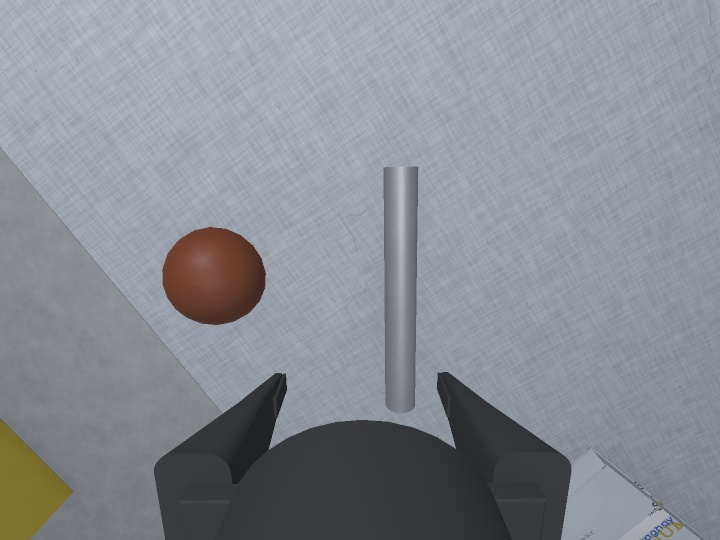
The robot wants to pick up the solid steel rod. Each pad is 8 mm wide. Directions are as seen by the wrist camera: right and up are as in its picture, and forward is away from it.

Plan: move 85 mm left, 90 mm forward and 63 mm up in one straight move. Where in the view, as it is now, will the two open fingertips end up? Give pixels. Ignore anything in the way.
(187, 247) and (283, 247)

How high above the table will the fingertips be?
3 mm

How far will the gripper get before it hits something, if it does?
About 99 mm
